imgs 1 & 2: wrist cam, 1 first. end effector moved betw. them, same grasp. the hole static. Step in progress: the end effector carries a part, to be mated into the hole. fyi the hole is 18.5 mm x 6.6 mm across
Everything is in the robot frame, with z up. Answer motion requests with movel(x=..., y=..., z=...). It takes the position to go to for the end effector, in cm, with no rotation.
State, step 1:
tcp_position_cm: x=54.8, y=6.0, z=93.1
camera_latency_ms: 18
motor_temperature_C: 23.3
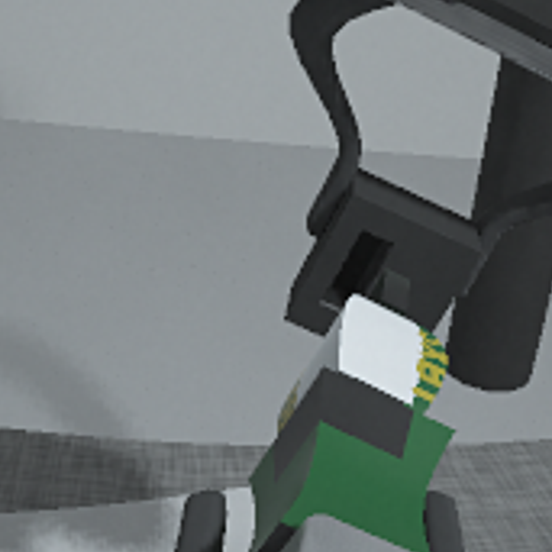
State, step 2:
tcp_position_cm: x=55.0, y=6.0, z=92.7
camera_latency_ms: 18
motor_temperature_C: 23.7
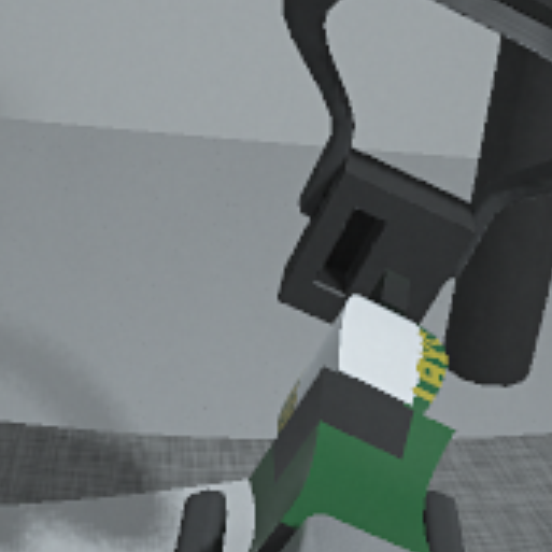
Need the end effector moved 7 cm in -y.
movel(x=55.0, y=-1.0, z=92.7)
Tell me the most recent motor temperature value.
23.7 C
